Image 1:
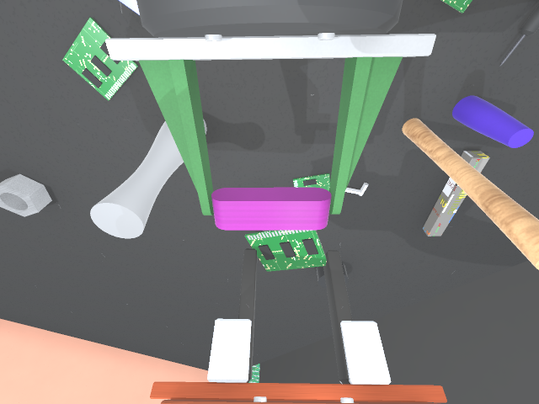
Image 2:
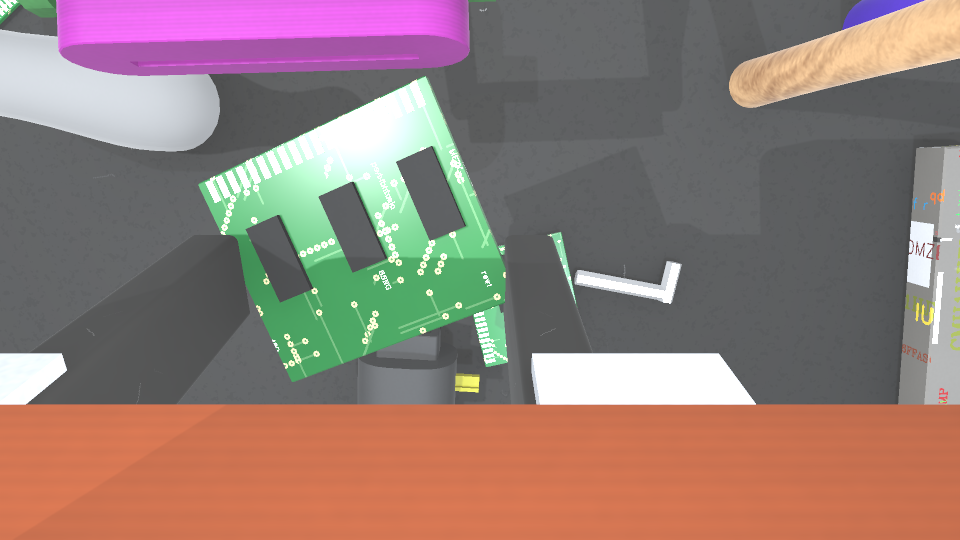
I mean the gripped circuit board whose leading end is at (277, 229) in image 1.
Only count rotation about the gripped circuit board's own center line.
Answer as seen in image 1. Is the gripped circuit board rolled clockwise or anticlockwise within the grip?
Clockwise
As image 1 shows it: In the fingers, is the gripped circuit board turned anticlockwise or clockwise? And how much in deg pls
Clockwise, 9 deg
